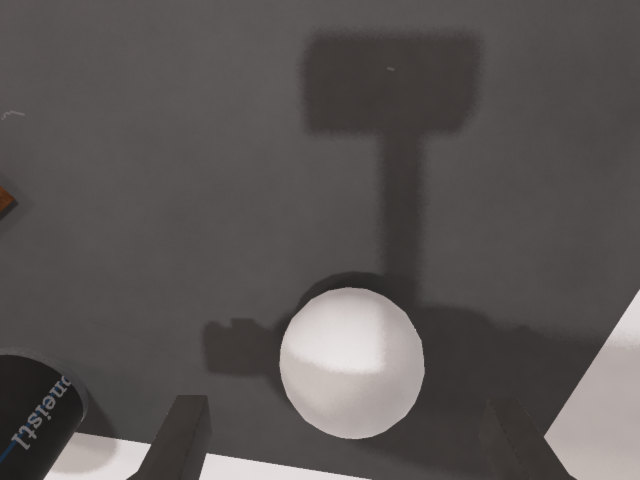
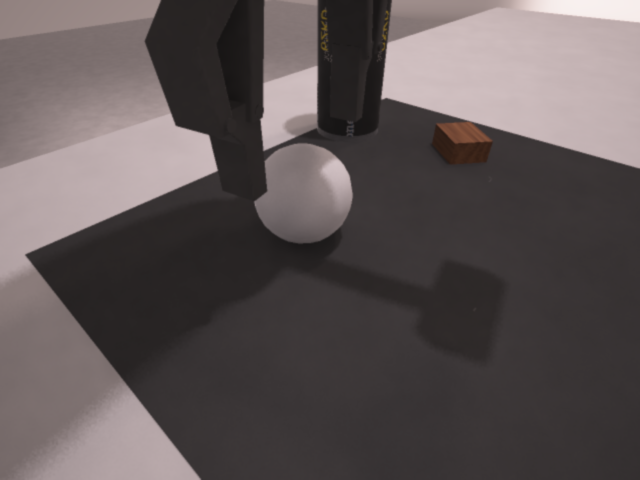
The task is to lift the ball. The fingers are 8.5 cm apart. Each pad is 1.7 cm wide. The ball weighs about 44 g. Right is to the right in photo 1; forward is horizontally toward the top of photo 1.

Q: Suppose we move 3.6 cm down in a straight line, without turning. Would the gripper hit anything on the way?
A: No.
